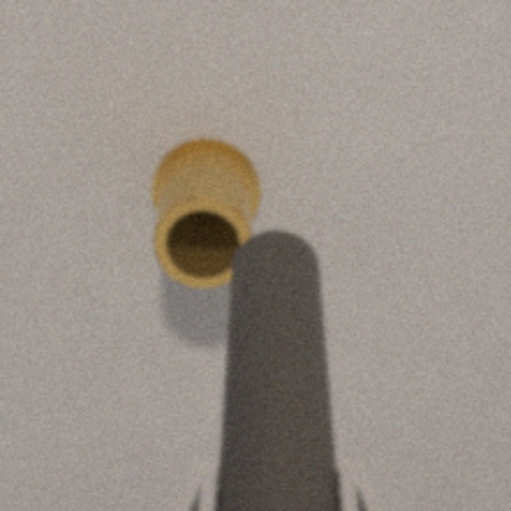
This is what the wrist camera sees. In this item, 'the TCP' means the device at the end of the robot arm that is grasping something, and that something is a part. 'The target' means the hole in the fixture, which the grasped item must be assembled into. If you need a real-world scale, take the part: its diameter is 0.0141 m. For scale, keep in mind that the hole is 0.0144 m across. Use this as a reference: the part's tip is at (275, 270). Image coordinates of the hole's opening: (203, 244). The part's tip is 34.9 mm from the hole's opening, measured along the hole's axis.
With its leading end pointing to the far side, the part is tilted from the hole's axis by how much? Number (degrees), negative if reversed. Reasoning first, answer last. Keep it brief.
Leading end at (275, 270)
50 mm back along its center line: (277, 460)
If it were straight, that would be at (287, 453)
The difference has a component of 8.0 px to the far side
At about 6.69 px/mm, that's 8.0 / 6.69 = 1.2 mm
Its rear end leans asin(1.2 / 50) = 1° that way, so its leading end points to the near side
Answer: -1

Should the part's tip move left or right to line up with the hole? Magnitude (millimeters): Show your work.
Leading end at (275, 270), hole at (203, 244)
Gap along the axis ≈ 34.9 mm
Pushed straight in, it lands at (269, 187)
Its miss has a component of 66.8 px right
Scale that way ≈ 5.27 px/mm
Offset = 66.8 / 5.27 = 12.7 mm
Answer: left, 12.7 mm

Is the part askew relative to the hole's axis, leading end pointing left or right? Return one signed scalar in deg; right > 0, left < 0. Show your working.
Leading end at (275, 270)
50 mm back along its center line: (277, 460)
If it were straight, that would be at (287, 453)
The difference has a component of 9.9 px left
At about 8.23 px/mm, that's 9.9 / 8.23 = 1.2 mm
Its rear end leans asin(1.2 / 50) = 1° that way, so its leading end points right
Answer: 1

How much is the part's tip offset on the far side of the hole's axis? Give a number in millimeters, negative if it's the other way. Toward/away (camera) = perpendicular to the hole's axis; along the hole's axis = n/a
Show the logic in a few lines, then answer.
Leading end at (275, 270), hole at (203, 244)
Gap along the axis ≈ 34.9 mm
Pushed straight in, it lands at (269, 187)
Its miss has a component of 57.6 px to the near side
Scale that way ≈ 4.88 px/mm
Offset = 57.6 / 4.88 = 11.8 mm
Answer: -11.8

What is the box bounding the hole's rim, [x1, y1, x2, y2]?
[165, 210, 240, 278]

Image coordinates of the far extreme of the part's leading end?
(274, 308)

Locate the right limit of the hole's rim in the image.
(240, 245)

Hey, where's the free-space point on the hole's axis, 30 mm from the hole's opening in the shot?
(198, 319)

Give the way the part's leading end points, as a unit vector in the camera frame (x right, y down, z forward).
[-0.01, -0.54, 0.84]
